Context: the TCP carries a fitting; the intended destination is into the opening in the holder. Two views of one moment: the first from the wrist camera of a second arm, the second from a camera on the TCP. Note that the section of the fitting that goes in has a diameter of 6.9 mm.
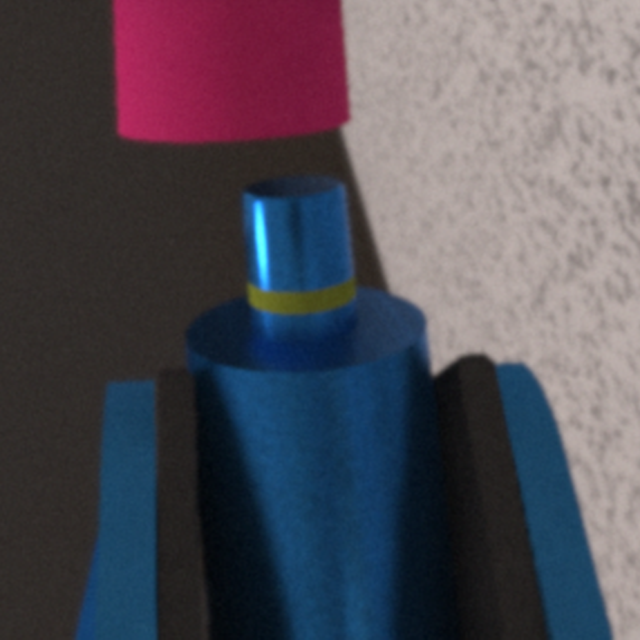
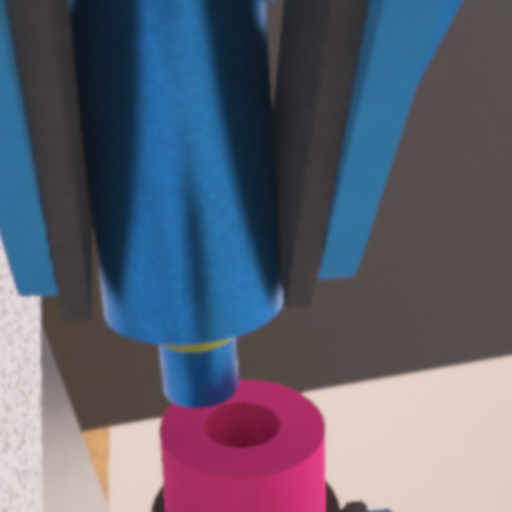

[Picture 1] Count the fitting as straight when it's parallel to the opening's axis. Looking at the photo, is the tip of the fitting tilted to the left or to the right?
To the left.
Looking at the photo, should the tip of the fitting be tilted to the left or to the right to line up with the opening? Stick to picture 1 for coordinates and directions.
To the right.
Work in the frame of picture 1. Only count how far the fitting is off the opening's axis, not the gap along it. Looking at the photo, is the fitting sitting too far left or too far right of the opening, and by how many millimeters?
Too far right, 4 mm
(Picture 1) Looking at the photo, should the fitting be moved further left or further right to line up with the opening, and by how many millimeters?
Further left, 4 mm
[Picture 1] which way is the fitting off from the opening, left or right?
right
